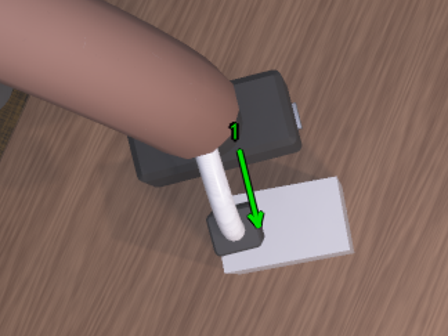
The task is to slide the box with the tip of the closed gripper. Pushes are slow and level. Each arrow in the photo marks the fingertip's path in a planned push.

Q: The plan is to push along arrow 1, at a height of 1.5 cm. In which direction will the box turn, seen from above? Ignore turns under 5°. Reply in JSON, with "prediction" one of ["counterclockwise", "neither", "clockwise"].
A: {"prediction": "counterclockwise"}
